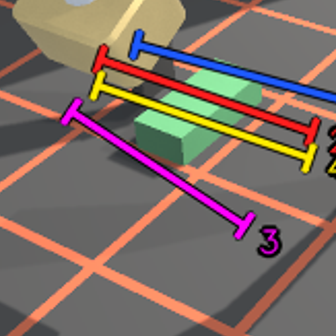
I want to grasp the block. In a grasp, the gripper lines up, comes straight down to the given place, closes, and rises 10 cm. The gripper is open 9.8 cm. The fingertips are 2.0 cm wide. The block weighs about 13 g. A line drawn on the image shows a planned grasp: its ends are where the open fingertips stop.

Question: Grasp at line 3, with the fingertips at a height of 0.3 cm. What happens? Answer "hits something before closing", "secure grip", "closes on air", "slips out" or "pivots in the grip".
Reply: slips out
